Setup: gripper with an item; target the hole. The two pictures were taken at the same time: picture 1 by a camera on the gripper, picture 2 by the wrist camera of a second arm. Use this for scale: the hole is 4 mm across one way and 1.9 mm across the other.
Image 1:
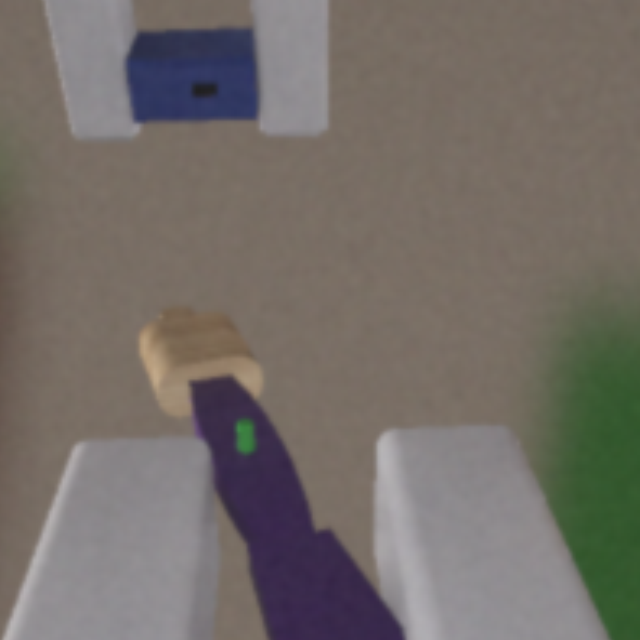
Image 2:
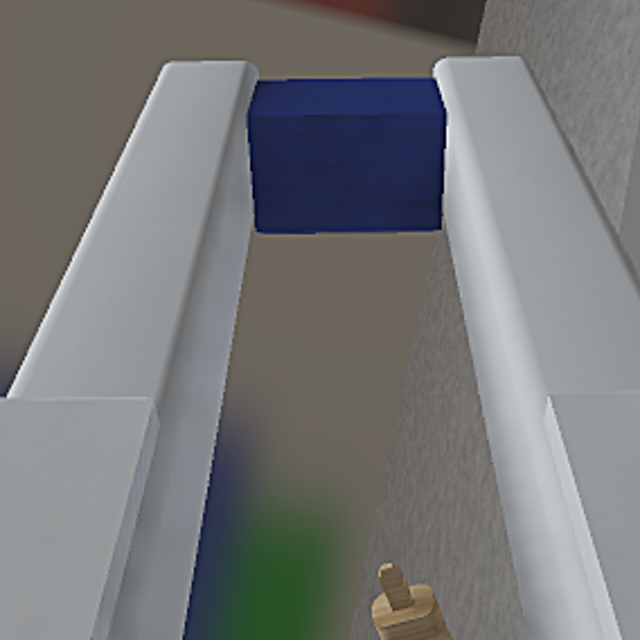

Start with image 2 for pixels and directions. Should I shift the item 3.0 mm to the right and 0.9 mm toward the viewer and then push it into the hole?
Not yet. That move goes the wrong way. Swing the item's rear end 19° to the left and 8° away from the viewer, pivoting on its tip. Shift the item 3.0 mm to the left and 0.9 mm toward the viewer. Then guide it straight in.

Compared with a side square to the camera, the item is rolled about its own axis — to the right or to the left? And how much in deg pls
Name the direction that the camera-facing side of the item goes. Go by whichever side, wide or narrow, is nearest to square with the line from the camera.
Unclear from this view: somewhere between 22° left and 11° right. A closer look or another angle would help.

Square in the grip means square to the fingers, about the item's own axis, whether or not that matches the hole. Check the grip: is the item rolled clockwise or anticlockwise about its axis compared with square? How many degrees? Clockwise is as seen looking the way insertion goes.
Can't tell exactly from this view: somewhere between 12° clockwise and 21° anticlockwise. A closer look or another angle would help.

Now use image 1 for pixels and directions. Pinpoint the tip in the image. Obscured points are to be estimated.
(173, 310)

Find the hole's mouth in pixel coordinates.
(204, 90)

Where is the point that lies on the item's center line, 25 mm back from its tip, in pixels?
(219, 404)

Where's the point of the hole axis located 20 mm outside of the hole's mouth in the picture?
(191, 138)

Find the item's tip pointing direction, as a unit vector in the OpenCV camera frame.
[-0.26, -0.53, 0.81]

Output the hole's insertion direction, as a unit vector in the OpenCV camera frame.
[0.05, -0.68, 0.73]

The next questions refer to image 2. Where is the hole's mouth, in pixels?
(367, 215)

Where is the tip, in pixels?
(386, 566)

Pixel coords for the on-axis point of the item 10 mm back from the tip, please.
(405, 610)

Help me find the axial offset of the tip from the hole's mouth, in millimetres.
68.4

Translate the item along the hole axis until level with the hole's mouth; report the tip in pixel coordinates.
(391, 212)

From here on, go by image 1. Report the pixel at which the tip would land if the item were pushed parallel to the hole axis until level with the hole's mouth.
(223, 93)
